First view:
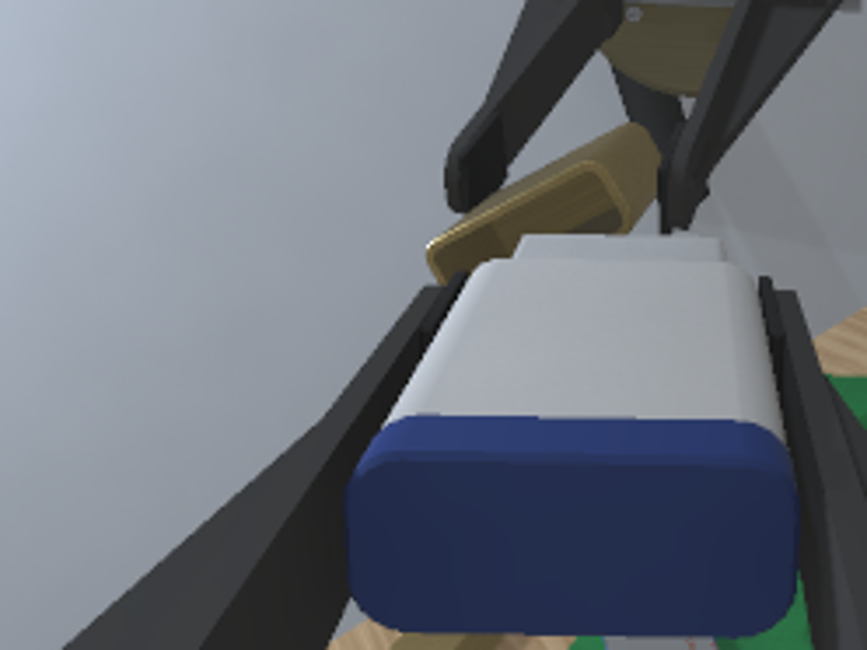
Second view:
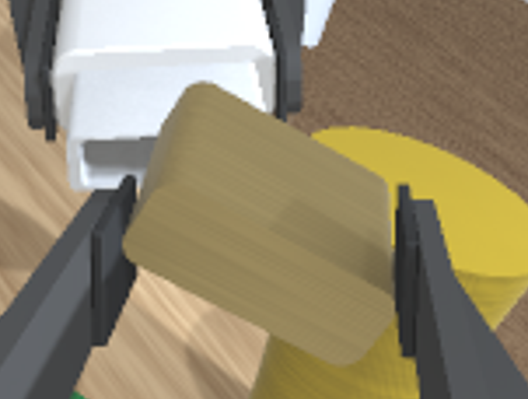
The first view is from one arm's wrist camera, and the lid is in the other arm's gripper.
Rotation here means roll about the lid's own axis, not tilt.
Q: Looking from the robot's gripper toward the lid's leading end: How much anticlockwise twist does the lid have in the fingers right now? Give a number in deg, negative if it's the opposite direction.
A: -31
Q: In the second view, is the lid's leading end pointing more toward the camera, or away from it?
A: Away
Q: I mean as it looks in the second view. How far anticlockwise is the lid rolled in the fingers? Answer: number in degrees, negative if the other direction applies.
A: -31
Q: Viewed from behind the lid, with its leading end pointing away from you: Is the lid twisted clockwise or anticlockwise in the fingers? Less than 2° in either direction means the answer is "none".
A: Clockwise
